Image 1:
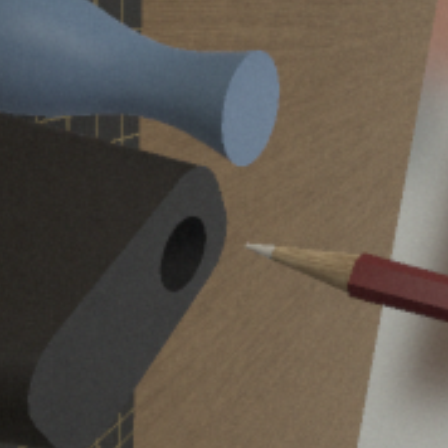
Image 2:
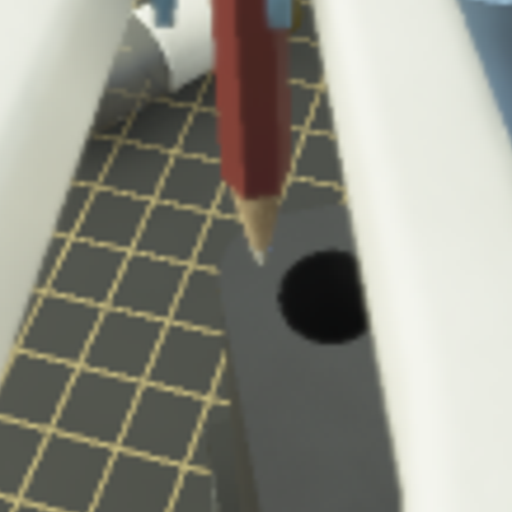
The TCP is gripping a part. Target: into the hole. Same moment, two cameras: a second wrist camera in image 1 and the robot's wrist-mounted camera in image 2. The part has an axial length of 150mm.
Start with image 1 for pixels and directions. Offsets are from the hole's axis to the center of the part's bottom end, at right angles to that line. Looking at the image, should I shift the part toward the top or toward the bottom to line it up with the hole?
Shift it toward the bottom of the image.

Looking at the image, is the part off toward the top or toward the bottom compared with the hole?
It's off toward the top of the image.

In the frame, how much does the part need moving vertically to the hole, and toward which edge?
5 mm, toward the bottom edge

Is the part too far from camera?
No
